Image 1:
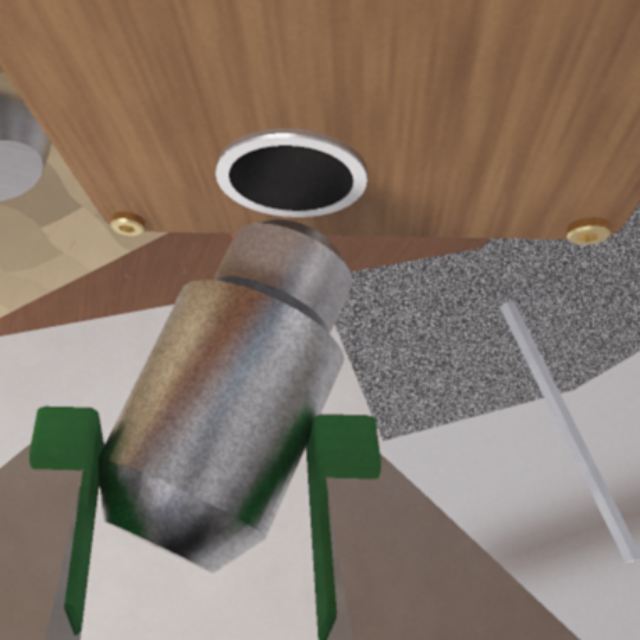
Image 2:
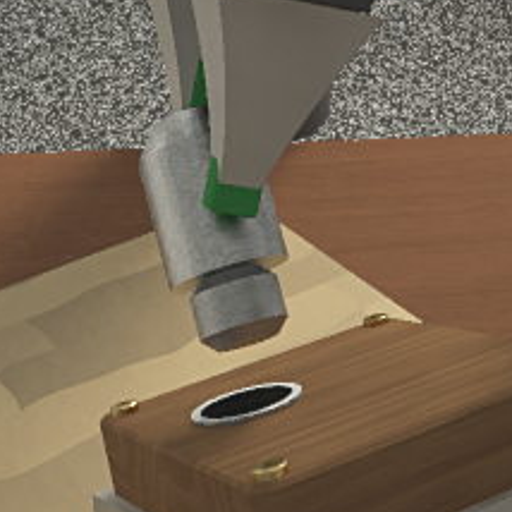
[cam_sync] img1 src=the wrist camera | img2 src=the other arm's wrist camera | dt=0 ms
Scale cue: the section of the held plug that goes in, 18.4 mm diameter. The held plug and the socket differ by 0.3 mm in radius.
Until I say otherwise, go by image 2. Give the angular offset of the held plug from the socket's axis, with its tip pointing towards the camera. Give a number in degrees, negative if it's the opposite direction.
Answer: 17.6
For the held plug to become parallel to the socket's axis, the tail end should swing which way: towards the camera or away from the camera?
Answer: Towards
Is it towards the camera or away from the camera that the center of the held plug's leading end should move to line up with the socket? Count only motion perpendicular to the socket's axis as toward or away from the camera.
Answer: Away
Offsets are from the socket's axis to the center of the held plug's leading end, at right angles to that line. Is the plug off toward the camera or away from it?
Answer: toward
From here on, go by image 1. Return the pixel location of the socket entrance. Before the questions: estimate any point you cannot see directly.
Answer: (290, 180)
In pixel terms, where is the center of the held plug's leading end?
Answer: (300, 245)
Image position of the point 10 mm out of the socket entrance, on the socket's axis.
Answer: (283, 241)
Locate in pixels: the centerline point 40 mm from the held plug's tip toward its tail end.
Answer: (183, 494)
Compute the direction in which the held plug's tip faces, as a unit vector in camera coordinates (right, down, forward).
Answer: [0.42, -0.89, 0.19]
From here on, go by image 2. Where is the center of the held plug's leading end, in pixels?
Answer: (248, 342)
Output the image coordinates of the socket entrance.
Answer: (246, 401)
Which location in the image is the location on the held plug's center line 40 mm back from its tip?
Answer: (197, 153)
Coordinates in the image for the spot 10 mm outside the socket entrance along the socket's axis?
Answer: (235, 352)
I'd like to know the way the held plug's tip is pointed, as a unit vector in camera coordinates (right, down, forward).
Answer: [0.29, 0.90, -0.33]
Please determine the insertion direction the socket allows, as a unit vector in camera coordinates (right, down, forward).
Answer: [0.22, 0.97, -0.04]
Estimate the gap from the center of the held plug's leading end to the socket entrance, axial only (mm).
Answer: 11.7 mm
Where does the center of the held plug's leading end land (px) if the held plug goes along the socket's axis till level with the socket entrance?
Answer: (261, 400)
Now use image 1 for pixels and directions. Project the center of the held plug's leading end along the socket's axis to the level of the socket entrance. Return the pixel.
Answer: (307, 173)
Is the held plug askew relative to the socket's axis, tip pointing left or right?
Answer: Right
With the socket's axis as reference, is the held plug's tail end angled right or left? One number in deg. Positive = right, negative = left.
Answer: -17.7
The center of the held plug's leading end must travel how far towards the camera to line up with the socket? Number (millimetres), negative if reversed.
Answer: -2.4
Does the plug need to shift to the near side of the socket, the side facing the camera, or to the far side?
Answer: far
